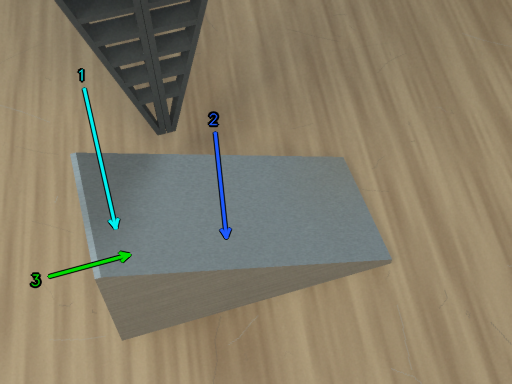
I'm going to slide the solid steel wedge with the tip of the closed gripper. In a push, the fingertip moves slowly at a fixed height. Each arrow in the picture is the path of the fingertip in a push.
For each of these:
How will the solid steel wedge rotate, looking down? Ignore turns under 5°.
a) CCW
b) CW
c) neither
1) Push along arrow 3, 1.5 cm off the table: c
